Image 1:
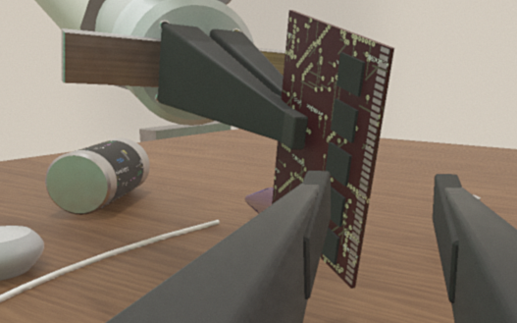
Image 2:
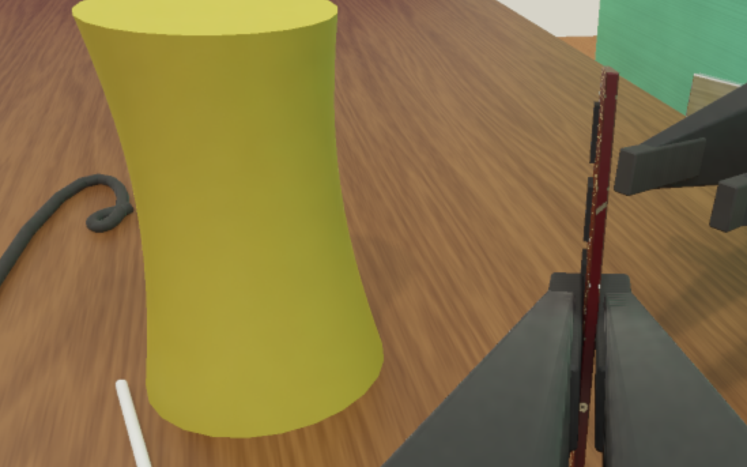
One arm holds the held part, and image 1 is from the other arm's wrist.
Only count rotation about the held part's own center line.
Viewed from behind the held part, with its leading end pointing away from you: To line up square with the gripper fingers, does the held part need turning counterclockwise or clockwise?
Counterclockwise

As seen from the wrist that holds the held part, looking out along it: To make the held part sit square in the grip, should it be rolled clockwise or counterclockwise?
Counterclockwise

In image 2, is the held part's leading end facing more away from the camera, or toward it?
Away

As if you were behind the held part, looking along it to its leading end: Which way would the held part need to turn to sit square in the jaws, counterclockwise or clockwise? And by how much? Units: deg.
3.4° counterclockwise
